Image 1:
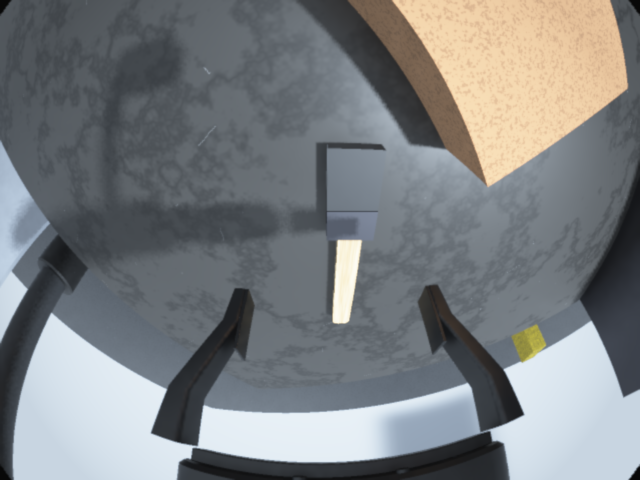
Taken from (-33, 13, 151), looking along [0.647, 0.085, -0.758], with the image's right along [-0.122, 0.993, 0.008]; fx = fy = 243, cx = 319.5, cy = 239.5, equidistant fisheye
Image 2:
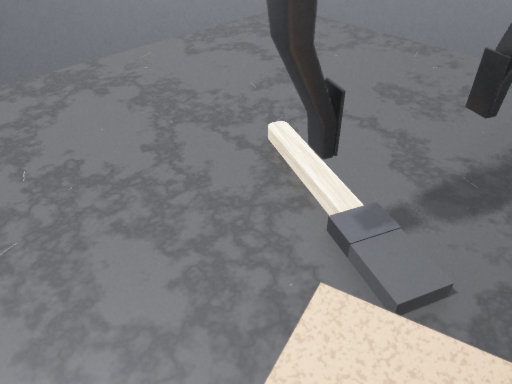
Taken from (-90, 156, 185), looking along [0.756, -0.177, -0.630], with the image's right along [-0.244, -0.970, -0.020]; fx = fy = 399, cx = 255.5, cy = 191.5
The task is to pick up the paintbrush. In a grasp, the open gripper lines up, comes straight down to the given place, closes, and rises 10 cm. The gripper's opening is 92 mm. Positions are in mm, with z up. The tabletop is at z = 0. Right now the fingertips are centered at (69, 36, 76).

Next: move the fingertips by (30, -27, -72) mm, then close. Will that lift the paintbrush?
No.

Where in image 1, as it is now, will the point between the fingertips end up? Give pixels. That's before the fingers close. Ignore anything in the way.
(293, 244)

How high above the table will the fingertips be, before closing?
5 mm

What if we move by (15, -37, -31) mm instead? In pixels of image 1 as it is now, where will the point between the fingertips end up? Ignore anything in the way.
(275, 268)
